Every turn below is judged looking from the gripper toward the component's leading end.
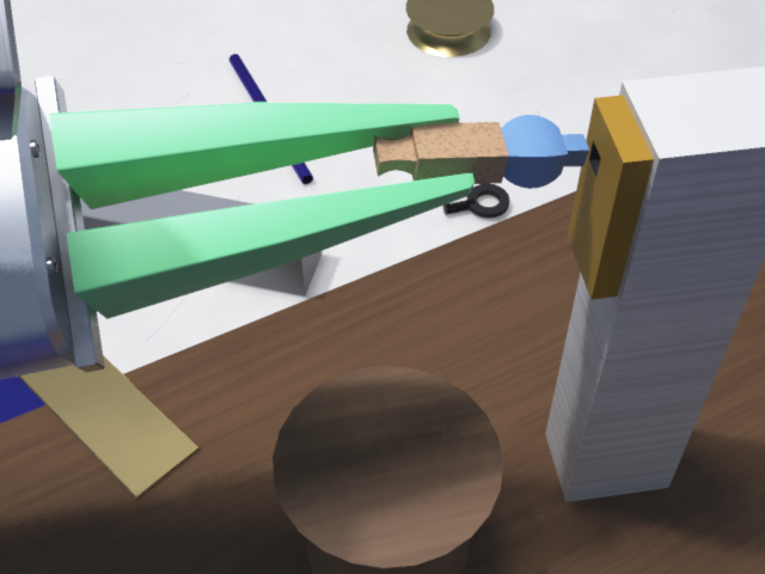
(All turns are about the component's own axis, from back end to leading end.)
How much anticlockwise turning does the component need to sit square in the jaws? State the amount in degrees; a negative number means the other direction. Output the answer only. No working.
-24.3
